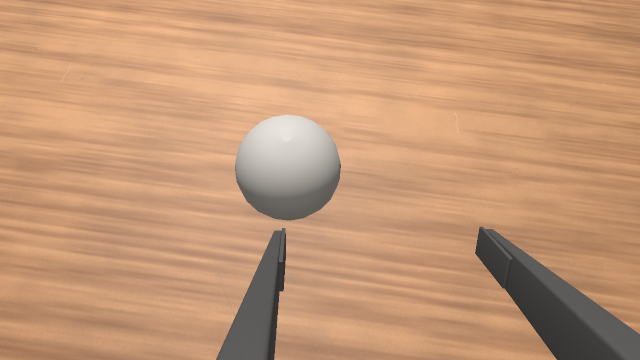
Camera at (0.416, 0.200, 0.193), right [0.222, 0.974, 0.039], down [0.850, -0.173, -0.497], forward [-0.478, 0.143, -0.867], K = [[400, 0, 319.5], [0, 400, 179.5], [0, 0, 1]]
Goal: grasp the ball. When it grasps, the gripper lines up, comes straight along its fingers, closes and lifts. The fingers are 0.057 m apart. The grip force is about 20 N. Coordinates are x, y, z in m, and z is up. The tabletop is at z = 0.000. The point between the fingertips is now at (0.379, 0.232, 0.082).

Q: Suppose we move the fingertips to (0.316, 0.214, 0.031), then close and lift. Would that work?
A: Yes.

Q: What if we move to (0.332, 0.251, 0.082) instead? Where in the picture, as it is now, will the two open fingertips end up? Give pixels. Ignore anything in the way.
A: (313, 108) and (470, 109)

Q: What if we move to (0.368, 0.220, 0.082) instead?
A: (240, 216) and (426, 215)
